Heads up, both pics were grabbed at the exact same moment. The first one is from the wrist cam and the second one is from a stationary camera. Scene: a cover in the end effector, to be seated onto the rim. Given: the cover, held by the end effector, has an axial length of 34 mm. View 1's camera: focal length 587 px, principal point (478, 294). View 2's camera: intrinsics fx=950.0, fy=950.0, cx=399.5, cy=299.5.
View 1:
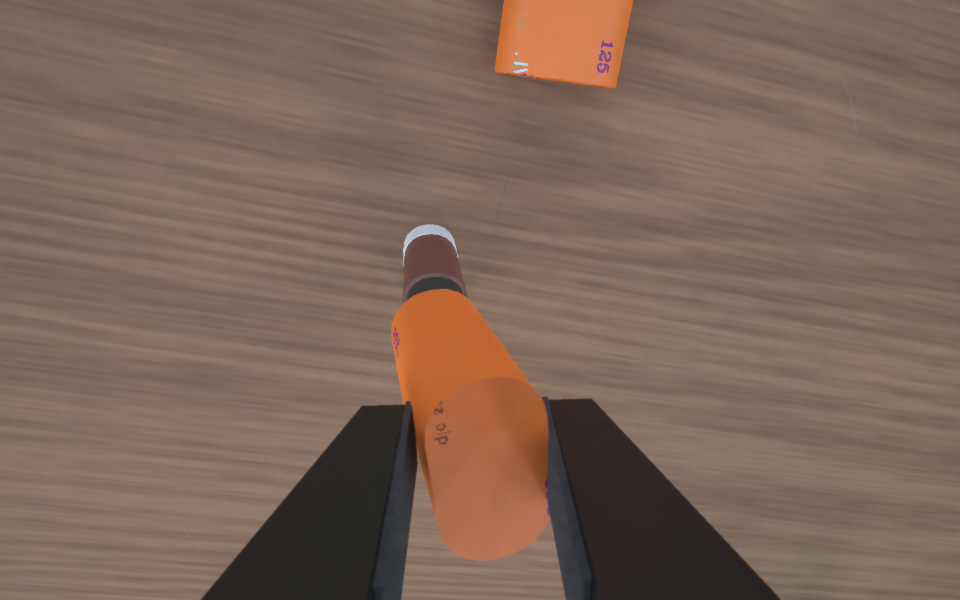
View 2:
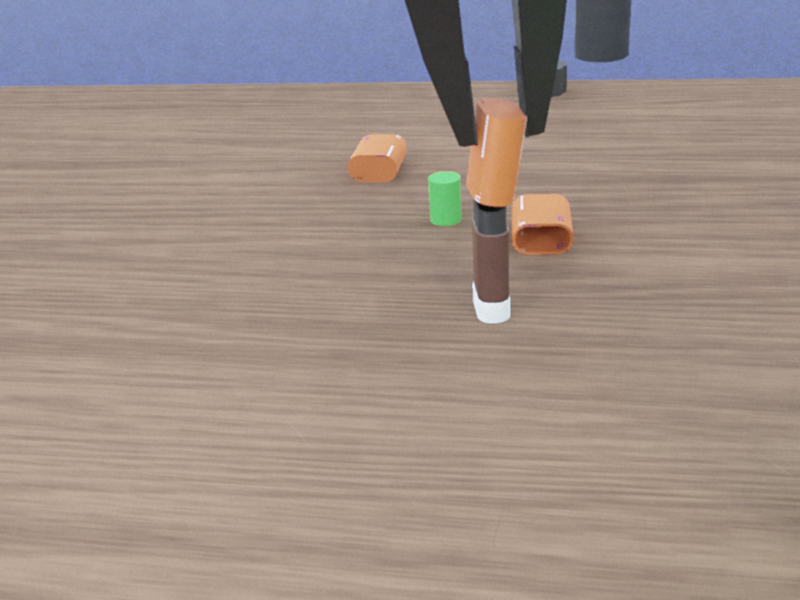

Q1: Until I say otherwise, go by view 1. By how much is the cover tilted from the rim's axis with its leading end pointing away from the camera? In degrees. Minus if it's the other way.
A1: 0
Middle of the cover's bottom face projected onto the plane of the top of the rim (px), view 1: (439, 352)
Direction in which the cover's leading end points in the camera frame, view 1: [-0.26, -0.32, 0.91]

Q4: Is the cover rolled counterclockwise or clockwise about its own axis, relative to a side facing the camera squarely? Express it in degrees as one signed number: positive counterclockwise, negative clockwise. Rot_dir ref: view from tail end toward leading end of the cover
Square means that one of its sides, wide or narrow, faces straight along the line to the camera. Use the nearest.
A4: -14
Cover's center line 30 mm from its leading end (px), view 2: (499, 120)
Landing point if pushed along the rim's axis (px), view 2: (489, 201)
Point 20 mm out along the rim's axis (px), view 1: (444, 408)

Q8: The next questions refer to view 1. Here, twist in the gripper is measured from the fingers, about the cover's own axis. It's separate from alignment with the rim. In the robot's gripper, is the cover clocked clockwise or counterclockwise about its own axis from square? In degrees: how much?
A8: Counterclockwise, 5°
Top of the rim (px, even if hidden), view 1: (439, 352)
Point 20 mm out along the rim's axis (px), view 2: (488, 154)
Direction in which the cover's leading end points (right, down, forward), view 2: [-0.09, 0.88, 0.46]
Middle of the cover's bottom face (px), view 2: (489, 193)

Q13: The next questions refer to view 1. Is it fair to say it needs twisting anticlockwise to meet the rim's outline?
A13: No

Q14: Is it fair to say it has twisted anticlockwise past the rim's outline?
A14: Yes
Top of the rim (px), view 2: (489, 201)

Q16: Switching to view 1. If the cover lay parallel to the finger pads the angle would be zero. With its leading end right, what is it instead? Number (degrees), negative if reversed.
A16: -14
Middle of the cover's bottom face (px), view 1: (440, 361)
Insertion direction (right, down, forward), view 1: [-0.11, -0.35, 0.93]
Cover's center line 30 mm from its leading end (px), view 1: (483, 454)

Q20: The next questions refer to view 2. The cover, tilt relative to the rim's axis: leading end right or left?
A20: Left

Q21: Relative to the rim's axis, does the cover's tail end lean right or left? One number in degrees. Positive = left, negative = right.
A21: -8

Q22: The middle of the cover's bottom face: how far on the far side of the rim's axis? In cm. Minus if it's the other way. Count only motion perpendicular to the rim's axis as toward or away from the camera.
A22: 0.00
